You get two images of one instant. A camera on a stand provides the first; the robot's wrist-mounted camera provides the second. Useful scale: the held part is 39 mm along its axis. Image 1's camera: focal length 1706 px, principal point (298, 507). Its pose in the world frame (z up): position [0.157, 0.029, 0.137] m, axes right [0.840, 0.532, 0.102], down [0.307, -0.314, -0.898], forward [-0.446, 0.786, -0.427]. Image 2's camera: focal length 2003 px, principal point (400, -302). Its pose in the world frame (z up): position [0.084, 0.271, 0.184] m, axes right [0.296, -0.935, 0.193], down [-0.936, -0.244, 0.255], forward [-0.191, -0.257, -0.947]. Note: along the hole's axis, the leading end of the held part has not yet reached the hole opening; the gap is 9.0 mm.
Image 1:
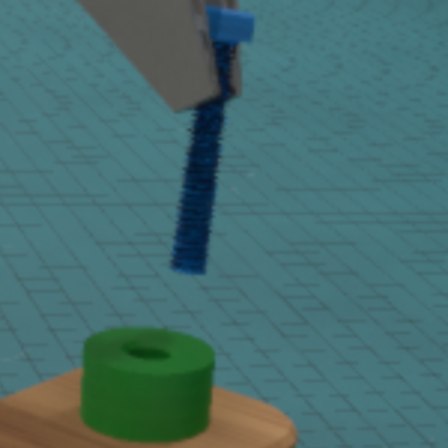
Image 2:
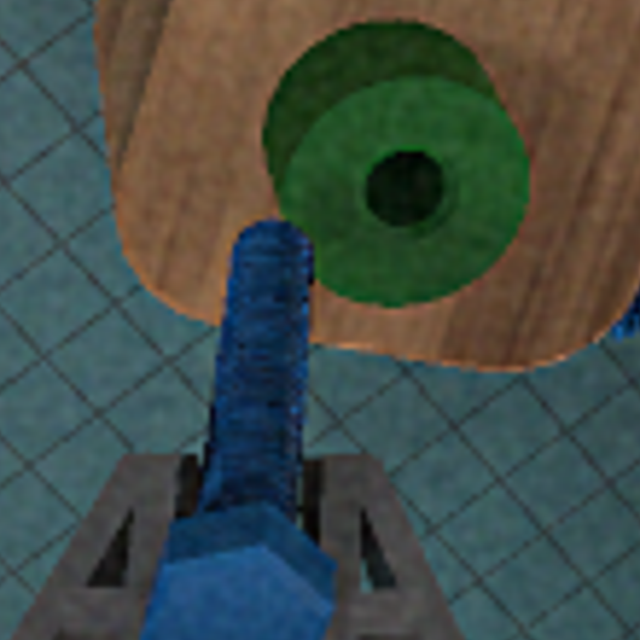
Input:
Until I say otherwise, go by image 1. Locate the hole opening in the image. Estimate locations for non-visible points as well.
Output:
(149, 349)
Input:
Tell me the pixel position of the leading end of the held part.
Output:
(187, 271)
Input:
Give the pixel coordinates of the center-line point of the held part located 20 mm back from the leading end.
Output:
(205, 138)
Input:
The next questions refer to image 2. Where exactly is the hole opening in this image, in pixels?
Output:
(407, 194)
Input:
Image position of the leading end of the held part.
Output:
(273, 253)
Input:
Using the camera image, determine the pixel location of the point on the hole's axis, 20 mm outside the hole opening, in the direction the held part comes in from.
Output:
(465, 339)
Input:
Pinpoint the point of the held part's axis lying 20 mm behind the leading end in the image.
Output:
(256, 423)
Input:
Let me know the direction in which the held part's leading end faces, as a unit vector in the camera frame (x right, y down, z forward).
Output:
[-0.01, -0.25, 0.97]
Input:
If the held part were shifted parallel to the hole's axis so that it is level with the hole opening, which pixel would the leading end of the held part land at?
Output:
(257, 192)
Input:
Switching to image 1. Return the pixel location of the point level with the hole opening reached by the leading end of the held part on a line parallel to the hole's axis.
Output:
(183, 328)
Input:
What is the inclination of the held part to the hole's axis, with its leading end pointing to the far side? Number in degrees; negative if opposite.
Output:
-10
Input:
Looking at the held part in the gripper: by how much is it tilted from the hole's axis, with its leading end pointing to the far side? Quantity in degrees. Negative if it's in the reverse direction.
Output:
-10
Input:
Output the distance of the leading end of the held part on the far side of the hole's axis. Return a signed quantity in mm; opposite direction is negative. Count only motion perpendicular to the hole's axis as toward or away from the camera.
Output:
+11
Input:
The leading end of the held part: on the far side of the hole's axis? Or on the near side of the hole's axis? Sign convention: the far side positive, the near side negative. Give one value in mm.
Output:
+11
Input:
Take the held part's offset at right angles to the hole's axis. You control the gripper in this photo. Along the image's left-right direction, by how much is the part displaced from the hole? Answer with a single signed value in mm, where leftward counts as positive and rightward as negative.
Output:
-5 mm
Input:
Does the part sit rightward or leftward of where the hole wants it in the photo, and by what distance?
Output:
Rightward, 5 mm
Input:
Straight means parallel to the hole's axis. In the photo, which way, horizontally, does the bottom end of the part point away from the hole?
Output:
Left
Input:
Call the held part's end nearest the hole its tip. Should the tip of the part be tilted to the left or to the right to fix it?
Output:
The tip should be tilted to the right.
